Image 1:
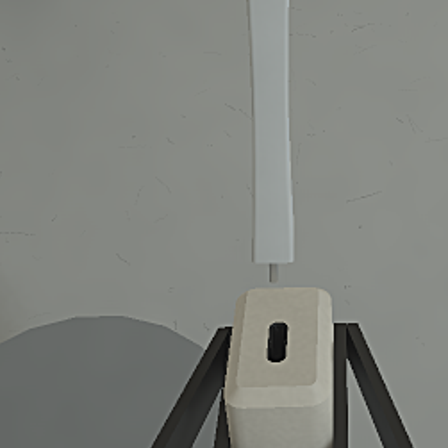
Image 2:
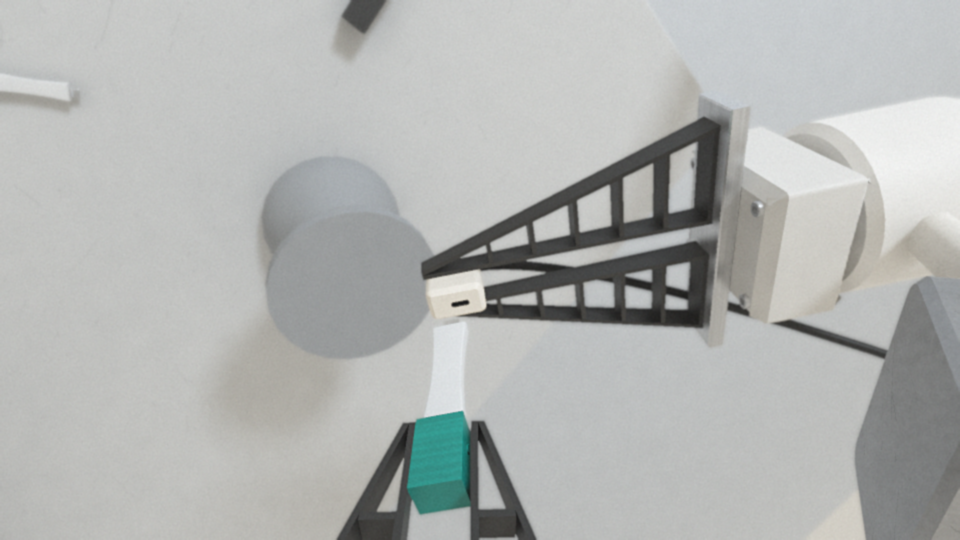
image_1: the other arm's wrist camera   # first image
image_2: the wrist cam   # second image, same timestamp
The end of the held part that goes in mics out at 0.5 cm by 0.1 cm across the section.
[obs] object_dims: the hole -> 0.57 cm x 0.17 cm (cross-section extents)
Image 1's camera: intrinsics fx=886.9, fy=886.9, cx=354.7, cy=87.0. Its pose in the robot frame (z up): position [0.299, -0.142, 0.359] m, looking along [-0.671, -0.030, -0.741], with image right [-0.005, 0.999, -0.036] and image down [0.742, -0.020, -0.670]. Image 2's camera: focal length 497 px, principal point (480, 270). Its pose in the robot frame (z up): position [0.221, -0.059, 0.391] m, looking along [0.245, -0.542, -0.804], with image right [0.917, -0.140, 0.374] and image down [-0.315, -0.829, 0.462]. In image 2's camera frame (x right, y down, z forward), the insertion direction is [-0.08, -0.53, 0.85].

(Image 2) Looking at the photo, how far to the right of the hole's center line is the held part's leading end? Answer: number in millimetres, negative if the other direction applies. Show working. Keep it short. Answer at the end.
Tip at (451, 320), hole at (460, 303)
Gap along the axis ≈ 8.2 mm
Pushed straight in, it lands at (450, 305)
Its miss has a component of 9.7 px to the left
Scale that way ≈ 3.07 px/mm
Offset = 9.7 / 3.07 = 3.2 mm
Answer: -3.2

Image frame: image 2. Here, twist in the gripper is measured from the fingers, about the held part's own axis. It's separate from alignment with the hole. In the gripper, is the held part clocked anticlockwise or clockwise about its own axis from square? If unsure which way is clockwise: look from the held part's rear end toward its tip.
anticlockwise

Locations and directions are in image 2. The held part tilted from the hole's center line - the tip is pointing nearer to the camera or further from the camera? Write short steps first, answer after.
Tip at (451, 320)
50 mm back along its center line: (442, 450)
If it were straight, that would be at (457, 455)
The difference has a component of 5.9 px nearer to the camera
At about 2.88 px/mm, that's 5.9 / 2.88 = 2.0 mm
Its rear end leans asin(2.0 / 50) = 2° that way, so its tip points further from the camera
Answer: further

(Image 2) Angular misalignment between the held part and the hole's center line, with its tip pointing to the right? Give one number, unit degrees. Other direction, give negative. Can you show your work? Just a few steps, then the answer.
Tip at (451, 320)
50 mm back along its center line: (442, 450)
If it were straight, that would be at (457, 455)
The difference has a component of 14.2 px to the left
At about 4.42 px/mm, that's 14.2 / 4.42 = 3.2 mm
Its rear end leans asin(3.2 / 50) = 4° that way, so its tip points to the right
Answer: 4

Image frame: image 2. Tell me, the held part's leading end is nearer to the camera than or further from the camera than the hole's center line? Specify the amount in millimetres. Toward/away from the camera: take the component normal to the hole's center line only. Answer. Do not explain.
0.5 mm further

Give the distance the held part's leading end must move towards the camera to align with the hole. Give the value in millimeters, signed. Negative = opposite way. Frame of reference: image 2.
0.5
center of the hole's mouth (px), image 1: (277, 341)
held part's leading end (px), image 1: (274, 269)
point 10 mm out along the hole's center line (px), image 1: (271, 276)
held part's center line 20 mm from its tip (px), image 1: (270, 117)
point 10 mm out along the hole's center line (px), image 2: (461, 322)
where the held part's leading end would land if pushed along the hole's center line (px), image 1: (278, 321)

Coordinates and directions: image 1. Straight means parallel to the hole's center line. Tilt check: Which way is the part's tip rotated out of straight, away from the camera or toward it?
The tip is rotated 3° toward the camera.

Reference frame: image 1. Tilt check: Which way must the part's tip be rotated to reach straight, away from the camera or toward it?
The tip must be rotated 3° away from the camera.
